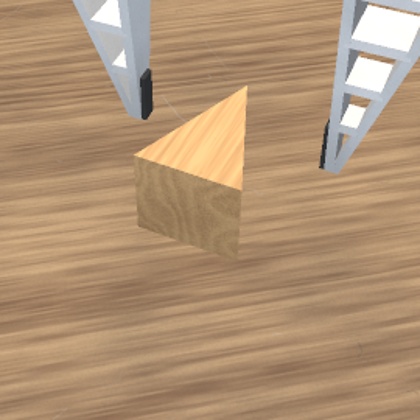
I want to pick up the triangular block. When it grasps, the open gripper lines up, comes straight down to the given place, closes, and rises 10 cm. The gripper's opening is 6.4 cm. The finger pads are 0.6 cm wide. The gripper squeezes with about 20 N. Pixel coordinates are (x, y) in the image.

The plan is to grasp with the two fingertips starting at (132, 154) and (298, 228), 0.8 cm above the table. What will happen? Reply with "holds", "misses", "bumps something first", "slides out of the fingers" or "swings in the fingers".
holds
